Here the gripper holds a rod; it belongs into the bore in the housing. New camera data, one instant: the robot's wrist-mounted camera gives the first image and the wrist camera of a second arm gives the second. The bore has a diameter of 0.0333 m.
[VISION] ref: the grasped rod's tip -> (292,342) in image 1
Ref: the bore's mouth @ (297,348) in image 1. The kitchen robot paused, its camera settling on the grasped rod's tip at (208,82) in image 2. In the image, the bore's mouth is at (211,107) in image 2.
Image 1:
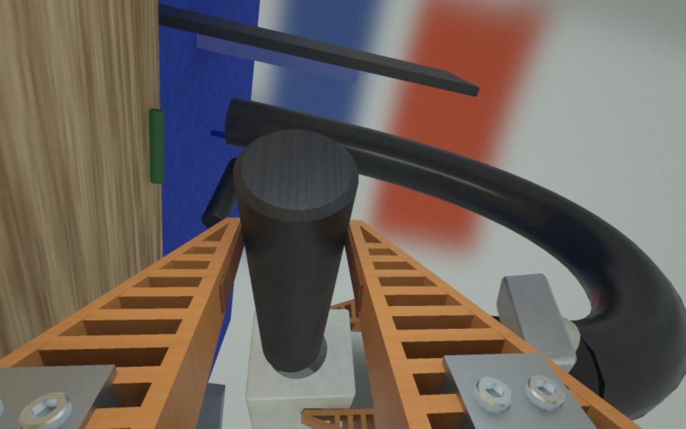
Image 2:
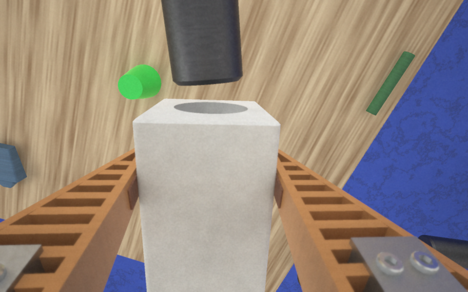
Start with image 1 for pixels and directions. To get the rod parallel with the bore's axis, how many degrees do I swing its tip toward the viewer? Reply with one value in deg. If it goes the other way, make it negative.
6

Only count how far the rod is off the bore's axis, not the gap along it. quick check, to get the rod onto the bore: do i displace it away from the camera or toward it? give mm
away from the camera, 1.5 mm

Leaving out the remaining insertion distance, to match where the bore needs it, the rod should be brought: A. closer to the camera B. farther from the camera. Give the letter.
B
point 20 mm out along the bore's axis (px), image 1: (298,332)
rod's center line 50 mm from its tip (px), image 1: (293,305)
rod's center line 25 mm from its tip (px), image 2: (202,21)
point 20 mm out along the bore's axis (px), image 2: (211,60)
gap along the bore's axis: 10.7 mm
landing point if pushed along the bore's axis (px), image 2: (208,106)
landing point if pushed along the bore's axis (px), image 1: (291,350)

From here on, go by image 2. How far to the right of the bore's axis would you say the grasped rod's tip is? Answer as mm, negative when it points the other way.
-1.3
